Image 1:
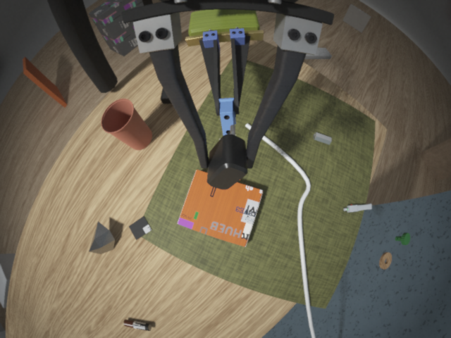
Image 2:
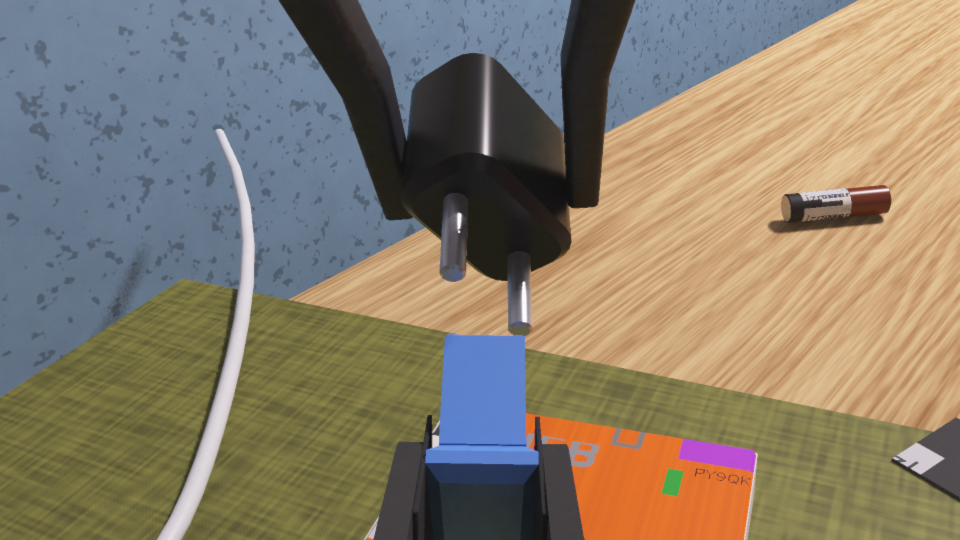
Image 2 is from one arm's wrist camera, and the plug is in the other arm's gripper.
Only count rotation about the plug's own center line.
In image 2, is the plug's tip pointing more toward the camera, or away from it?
Toward
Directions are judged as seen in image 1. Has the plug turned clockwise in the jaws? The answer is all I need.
Yes
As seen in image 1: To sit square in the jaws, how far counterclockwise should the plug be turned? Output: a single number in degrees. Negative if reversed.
+31
